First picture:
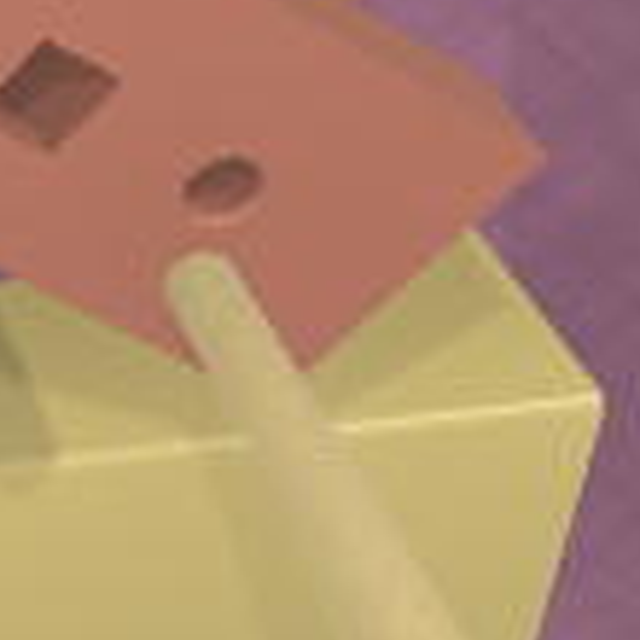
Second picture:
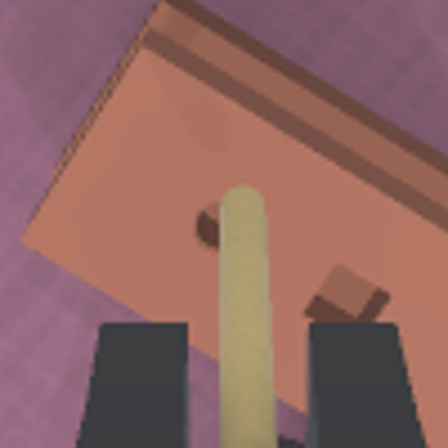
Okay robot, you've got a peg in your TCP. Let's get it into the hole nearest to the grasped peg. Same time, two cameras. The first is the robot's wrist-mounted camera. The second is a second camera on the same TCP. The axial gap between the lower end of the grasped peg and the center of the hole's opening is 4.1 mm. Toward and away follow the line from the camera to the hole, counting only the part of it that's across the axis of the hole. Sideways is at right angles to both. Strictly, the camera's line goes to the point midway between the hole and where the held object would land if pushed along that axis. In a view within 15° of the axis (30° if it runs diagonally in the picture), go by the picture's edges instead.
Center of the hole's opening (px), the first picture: [224, 192]
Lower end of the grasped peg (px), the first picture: [198, 281]
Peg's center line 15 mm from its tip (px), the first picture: [298, 447]
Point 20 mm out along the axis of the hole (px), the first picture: [378, 427]
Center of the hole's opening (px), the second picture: [219, 227]
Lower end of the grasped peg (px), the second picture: [242, 207]
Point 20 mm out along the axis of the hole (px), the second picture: [204, 301]
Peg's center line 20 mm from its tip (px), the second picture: [244, 297]
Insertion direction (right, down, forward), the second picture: [0.06, -0.21, 0.98]
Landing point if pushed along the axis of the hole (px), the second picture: [244, 194]
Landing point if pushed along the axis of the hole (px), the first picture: [171, 236]
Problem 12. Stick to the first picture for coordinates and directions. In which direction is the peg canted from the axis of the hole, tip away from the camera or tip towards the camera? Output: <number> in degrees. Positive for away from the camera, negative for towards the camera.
5
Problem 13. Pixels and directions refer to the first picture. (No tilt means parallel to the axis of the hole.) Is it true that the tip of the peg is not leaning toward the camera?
Yes
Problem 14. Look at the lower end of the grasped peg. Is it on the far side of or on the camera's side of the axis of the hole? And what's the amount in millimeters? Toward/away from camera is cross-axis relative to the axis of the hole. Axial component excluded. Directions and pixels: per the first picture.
1 mm to the far side
